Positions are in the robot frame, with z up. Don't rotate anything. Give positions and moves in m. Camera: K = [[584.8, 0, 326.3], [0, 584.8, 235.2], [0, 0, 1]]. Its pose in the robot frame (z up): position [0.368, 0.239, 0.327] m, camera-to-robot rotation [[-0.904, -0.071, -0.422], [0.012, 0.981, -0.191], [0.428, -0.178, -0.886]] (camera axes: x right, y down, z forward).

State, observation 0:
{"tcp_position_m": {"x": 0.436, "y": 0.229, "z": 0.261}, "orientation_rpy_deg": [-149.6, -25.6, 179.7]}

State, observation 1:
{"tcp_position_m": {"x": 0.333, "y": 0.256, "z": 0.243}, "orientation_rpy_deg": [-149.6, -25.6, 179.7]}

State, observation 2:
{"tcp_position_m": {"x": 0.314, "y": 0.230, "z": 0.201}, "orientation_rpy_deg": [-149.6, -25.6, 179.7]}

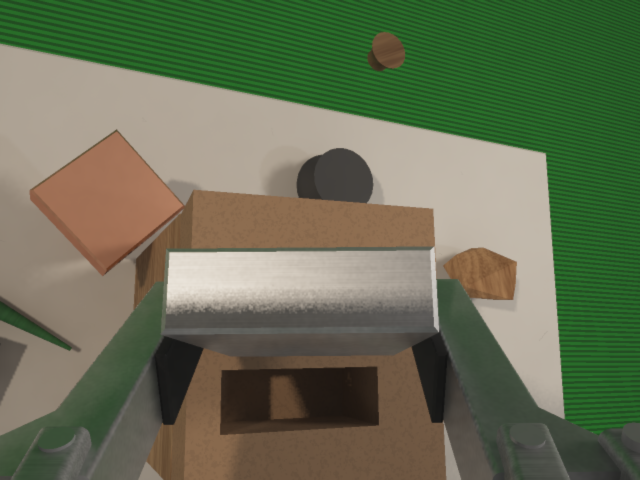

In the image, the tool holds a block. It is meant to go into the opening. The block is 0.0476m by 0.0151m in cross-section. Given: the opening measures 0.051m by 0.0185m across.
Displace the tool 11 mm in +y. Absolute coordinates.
{"x": 0.314, "y": 0.241, "z": 0.201}
